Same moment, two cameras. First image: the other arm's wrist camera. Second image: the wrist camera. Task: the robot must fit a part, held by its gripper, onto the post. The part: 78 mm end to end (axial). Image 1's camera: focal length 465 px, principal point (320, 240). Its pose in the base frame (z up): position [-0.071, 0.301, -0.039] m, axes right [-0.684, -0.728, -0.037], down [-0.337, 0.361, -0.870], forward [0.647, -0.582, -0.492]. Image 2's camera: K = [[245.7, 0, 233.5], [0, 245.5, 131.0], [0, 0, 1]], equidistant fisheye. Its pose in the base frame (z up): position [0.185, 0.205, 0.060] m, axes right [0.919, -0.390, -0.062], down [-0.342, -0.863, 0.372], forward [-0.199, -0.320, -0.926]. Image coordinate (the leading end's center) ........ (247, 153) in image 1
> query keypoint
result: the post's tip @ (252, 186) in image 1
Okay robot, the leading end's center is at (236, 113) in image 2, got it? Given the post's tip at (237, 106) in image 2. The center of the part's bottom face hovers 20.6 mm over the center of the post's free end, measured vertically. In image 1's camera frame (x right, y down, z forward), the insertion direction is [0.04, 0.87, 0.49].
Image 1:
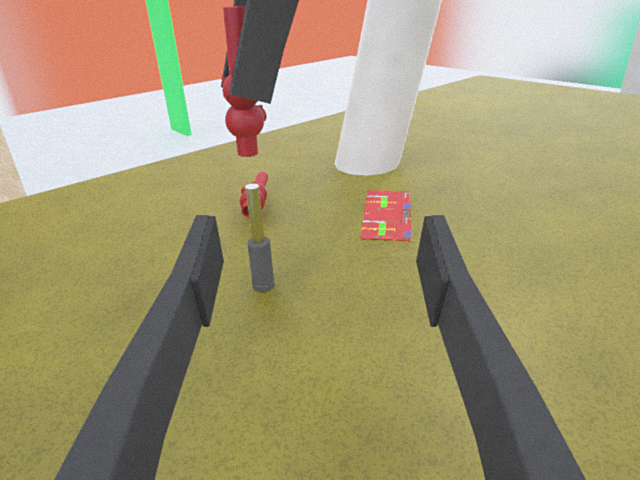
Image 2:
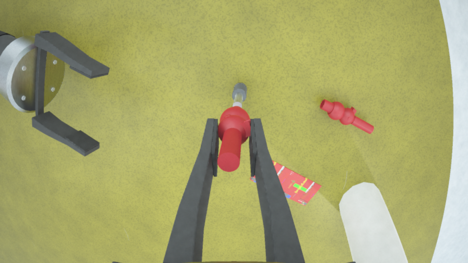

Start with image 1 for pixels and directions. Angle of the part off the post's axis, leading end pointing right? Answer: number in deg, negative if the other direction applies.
-1
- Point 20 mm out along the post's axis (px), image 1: (248, 154)
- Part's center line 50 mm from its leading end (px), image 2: (232, 139)
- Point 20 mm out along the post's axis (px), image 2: (236, 113)
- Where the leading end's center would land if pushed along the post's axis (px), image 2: (237, 106)
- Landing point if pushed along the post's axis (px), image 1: (251, 186)
